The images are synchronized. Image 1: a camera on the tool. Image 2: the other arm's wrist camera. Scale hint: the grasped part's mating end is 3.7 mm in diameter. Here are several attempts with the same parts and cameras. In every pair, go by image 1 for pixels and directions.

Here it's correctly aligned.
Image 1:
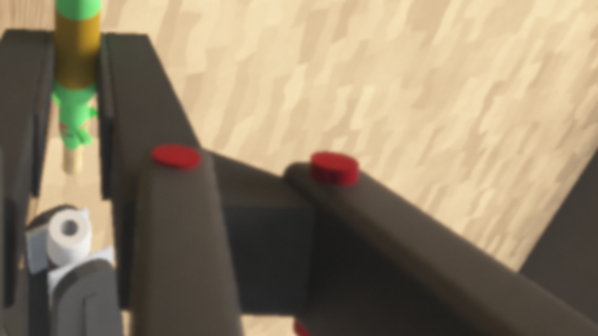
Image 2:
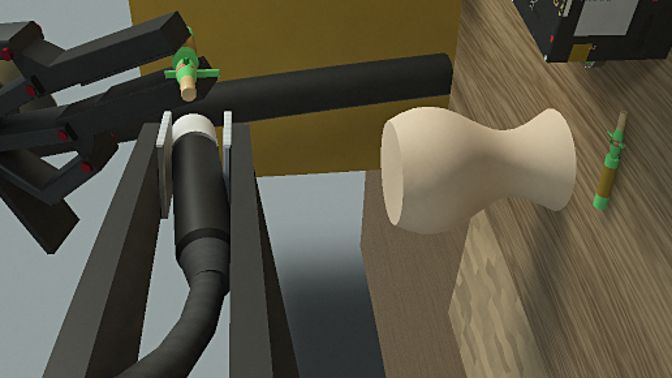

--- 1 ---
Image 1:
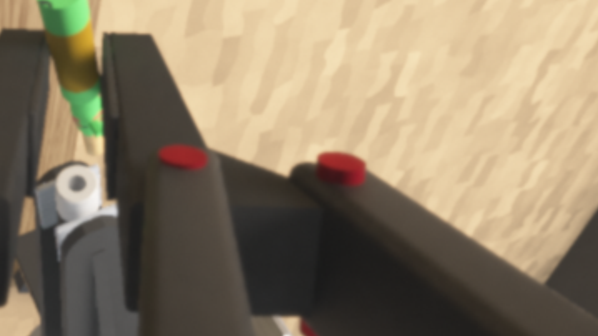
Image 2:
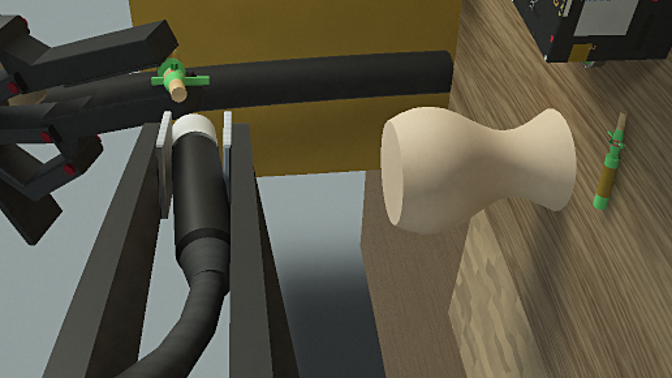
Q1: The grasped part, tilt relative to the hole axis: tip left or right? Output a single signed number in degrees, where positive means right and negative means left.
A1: 6

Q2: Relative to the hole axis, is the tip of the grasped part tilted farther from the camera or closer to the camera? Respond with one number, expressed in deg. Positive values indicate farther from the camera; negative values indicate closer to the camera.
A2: 6
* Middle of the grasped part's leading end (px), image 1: (94, 148)
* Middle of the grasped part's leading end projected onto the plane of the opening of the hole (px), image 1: (94, 187)
